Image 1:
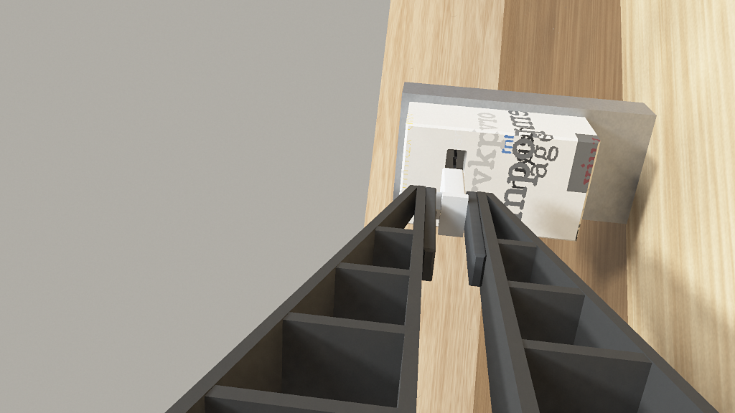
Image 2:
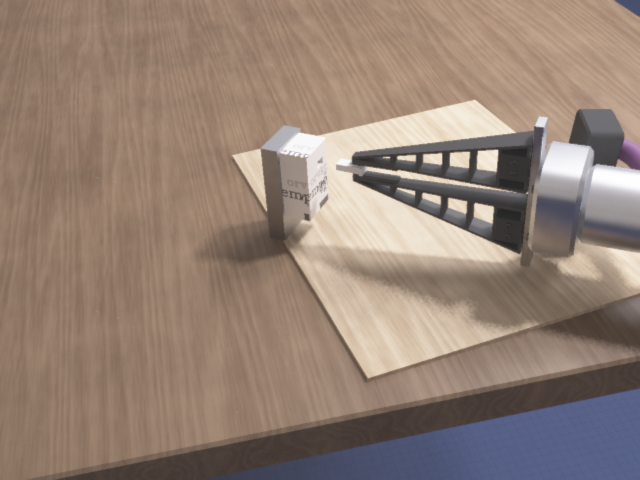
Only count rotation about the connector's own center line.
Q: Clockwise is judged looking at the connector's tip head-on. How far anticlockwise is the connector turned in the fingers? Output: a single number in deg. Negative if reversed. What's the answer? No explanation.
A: 0

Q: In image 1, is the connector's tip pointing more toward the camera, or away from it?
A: Away

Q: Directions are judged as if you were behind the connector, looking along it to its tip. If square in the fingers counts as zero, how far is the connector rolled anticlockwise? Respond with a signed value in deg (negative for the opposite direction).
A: 0
